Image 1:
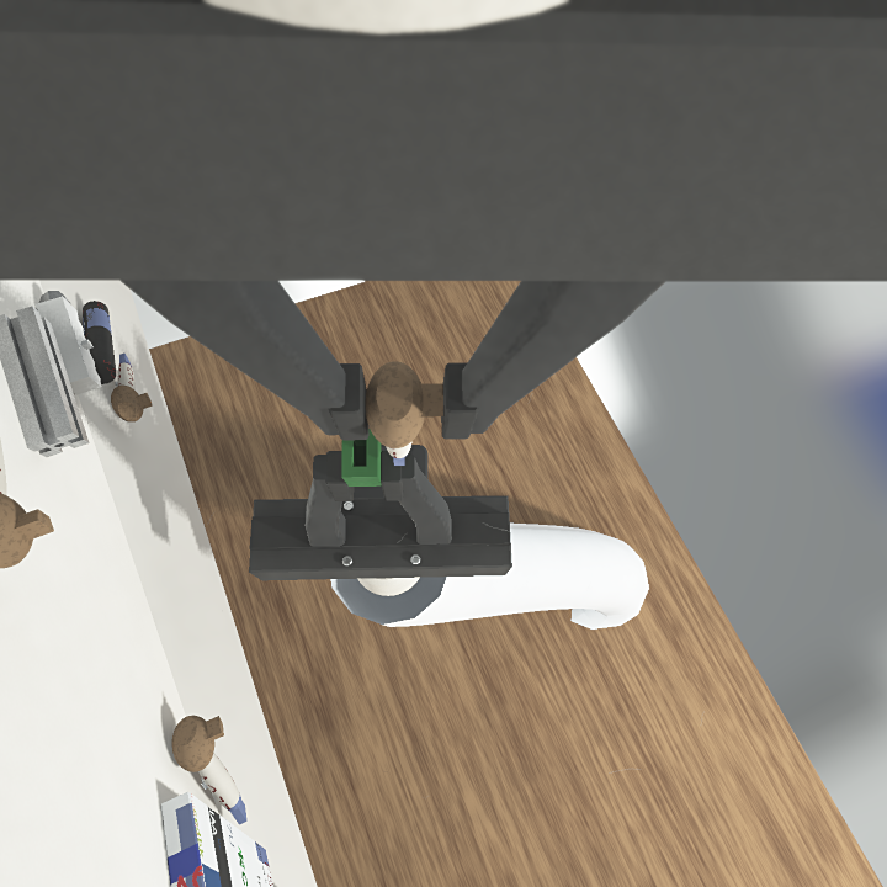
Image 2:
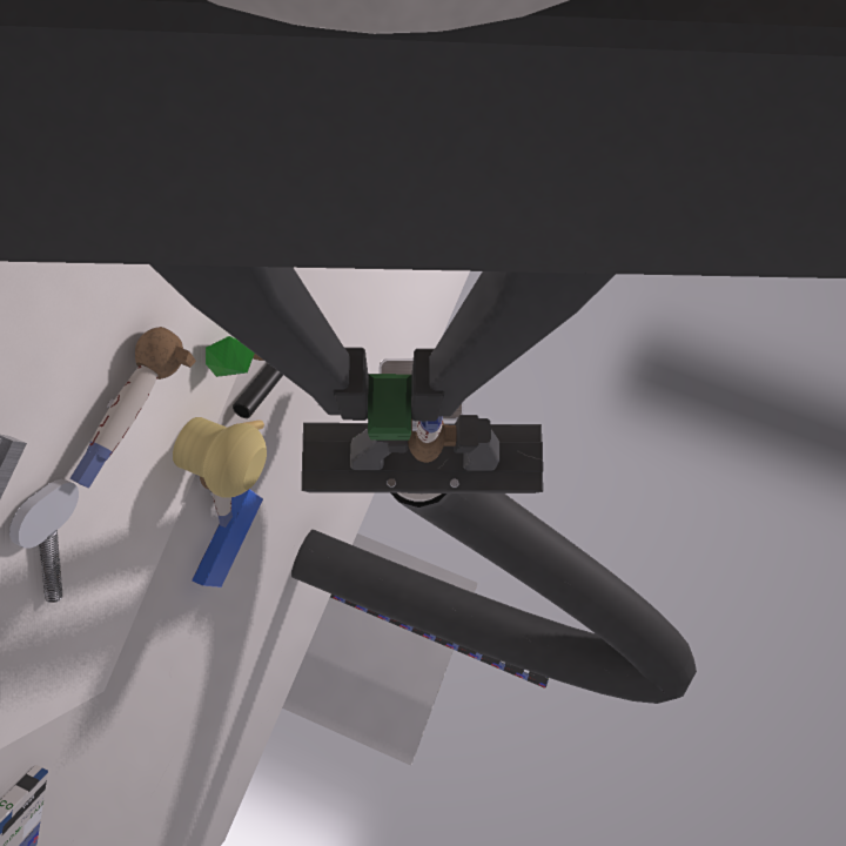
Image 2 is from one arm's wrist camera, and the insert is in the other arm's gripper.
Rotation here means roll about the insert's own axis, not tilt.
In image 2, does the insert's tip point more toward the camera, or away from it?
toward
